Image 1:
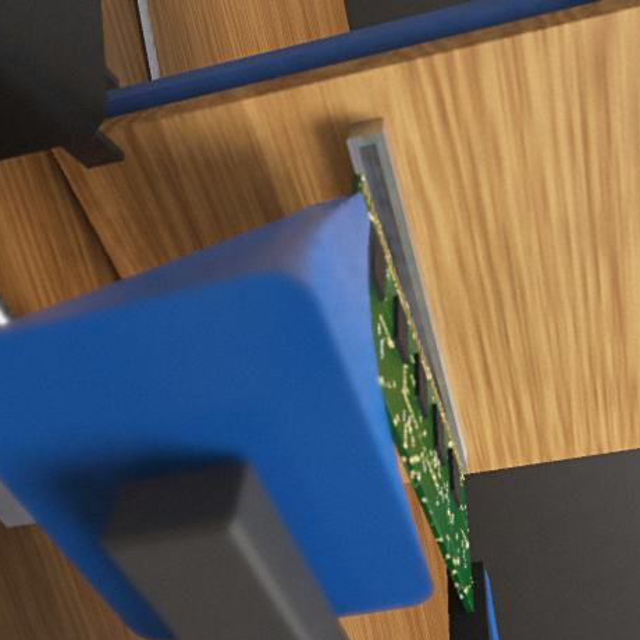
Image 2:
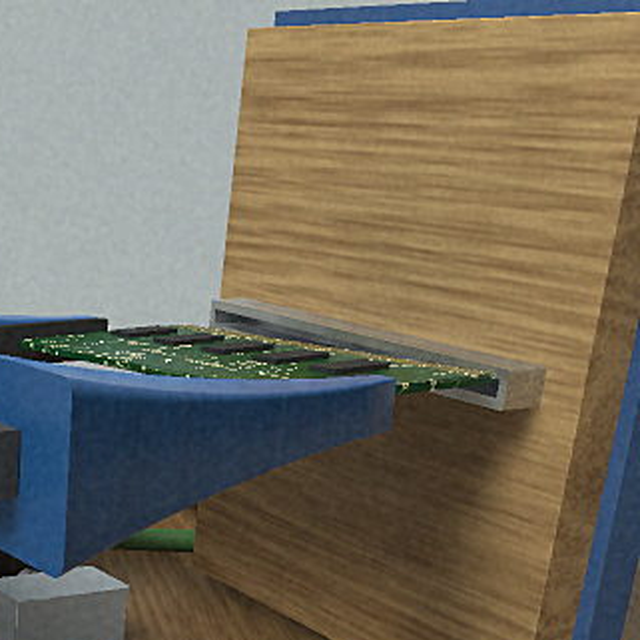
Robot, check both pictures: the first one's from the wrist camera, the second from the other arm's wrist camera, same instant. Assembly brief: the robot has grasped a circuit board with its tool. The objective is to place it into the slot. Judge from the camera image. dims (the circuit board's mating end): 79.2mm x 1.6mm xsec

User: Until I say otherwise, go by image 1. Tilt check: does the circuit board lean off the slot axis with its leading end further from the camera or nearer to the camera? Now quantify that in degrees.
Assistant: nearer, 5 deg

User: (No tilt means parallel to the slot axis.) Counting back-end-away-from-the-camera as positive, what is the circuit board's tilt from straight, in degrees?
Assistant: 5 degrees

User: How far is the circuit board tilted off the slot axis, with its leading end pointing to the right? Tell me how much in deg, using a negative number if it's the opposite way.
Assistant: -1

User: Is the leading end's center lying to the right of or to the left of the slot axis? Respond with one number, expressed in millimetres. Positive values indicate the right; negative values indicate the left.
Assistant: 0

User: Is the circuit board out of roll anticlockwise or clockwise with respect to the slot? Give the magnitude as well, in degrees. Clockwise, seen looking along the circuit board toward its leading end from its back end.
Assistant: anticlockwise, 2 deg

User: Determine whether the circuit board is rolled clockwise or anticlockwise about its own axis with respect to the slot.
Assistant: anticlockwise

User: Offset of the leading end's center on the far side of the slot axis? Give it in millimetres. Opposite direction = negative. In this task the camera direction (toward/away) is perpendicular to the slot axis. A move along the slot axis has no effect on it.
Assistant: 0
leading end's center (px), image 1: [417, 344]
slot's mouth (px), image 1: [417, 332]
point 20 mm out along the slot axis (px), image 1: [417, 395]
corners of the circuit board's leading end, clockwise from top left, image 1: [355, 182], [365, 180], [461, 460], [454, 462]
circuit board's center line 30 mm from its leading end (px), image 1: [421, 459]
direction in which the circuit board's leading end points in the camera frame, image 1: [-0.01, -0.72, 0.69]
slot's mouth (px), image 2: [338, 348]
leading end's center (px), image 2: [320, 349]
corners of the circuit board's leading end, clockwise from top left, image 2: [190, 324], [487, 371], [486, 381], [189, 332]
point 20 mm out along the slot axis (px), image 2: [241, 356]
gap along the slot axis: 4 mm
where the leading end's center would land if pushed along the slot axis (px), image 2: [339, 348]
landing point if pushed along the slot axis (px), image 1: [417, 333]
